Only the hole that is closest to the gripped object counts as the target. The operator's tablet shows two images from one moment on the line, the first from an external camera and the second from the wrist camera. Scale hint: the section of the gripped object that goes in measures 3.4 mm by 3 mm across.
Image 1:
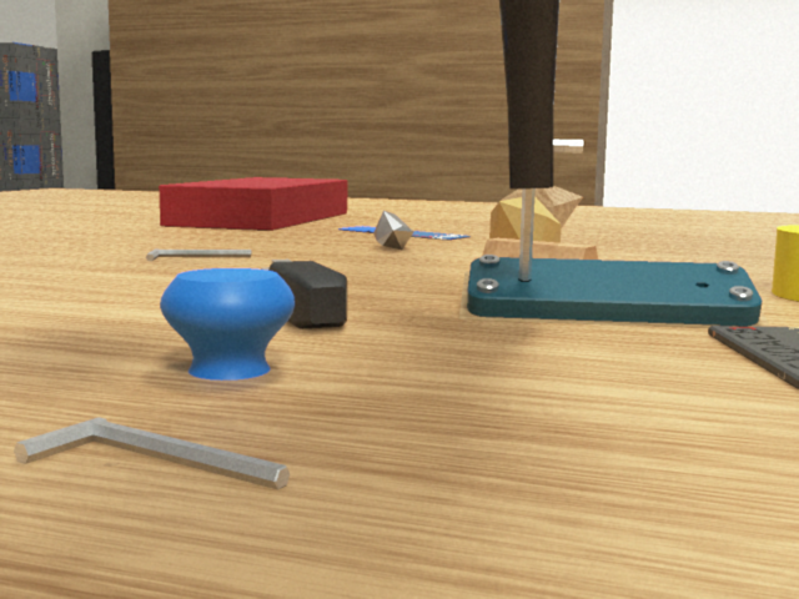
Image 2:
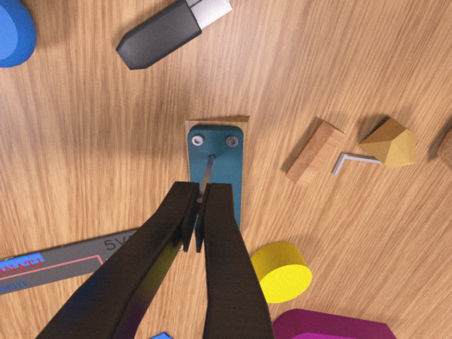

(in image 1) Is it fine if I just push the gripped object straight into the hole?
Yes. It's lined up and straight, so slide it straight in.
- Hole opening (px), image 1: (524, 279)
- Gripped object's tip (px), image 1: (524, 278)
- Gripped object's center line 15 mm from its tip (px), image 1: (527, 228)
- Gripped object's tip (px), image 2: (211, 157)
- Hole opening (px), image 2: (212, 157)
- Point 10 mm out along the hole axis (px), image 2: (209, 167)
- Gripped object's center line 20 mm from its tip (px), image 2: (206, 179)
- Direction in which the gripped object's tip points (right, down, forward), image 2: [0.07, -0.52, 0.85]
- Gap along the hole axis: 0 mm
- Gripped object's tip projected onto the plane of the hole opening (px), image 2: (211, 157)
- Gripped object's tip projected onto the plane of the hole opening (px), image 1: (524, 279)
